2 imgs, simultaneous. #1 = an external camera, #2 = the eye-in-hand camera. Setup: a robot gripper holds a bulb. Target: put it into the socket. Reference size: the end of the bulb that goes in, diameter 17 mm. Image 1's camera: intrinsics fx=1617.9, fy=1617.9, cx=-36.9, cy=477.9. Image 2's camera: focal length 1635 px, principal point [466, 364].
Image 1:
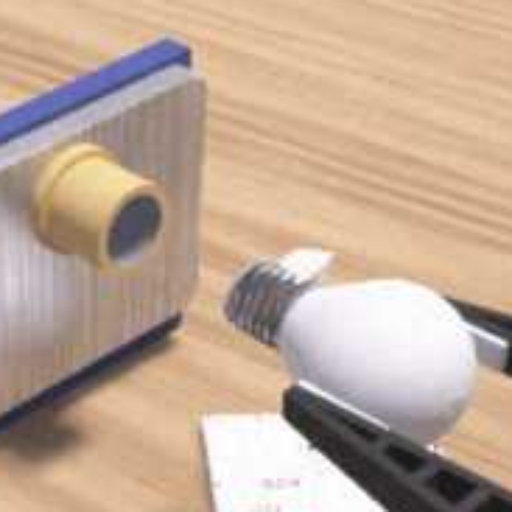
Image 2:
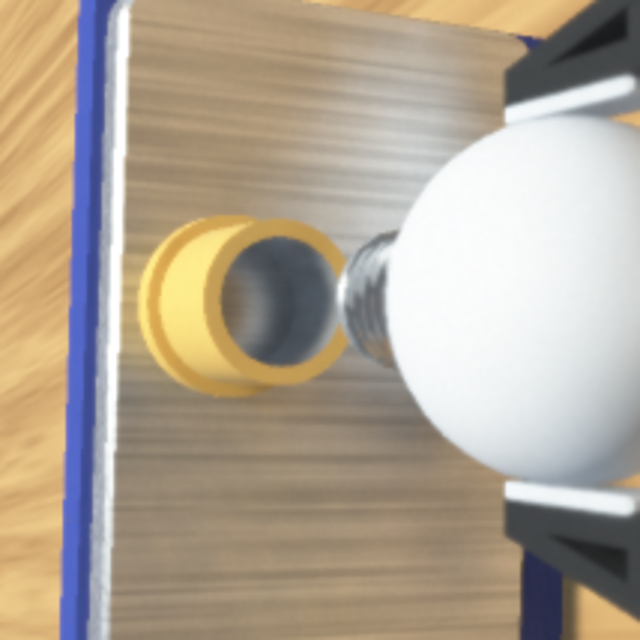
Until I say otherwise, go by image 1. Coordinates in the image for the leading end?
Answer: [249, 292]
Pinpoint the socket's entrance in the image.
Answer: [134, 230]
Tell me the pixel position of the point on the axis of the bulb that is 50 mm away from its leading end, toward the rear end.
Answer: [427, 393]
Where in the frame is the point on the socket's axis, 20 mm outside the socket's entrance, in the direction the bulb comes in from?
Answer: [196, 263]
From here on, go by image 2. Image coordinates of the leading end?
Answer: [397, 299]
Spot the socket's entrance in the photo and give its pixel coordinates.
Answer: [282, 301]
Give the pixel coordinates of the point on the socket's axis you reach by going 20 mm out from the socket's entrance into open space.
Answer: [342, 296]
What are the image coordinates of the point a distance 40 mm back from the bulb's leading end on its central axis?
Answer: [580, 301]
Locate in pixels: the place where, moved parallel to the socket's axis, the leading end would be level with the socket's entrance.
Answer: [277, 309]
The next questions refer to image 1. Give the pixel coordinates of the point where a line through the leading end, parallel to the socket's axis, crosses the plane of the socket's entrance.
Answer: [131, 230]
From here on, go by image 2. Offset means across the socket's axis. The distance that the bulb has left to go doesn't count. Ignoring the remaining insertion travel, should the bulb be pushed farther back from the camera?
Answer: Yes.
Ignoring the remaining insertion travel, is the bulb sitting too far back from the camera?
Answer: No.
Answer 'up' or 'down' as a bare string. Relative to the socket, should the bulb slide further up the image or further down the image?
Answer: up
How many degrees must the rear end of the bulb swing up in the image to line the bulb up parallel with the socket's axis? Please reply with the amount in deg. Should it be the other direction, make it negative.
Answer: 2
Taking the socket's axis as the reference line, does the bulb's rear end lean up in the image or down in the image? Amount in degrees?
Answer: down, 2°
